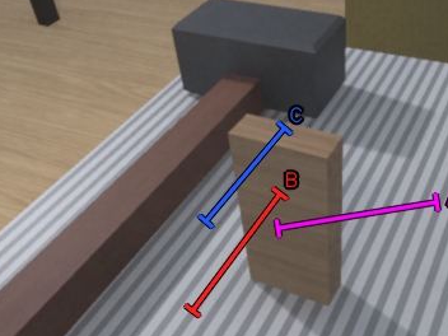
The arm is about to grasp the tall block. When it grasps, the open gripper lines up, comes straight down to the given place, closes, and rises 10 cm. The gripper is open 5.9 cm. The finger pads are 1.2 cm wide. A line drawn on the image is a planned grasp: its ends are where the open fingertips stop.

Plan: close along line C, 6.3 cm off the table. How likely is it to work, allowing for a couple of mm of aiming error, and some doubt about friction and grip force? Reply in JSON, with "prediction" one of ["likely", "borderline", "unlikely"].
{"prediction": "likely"}
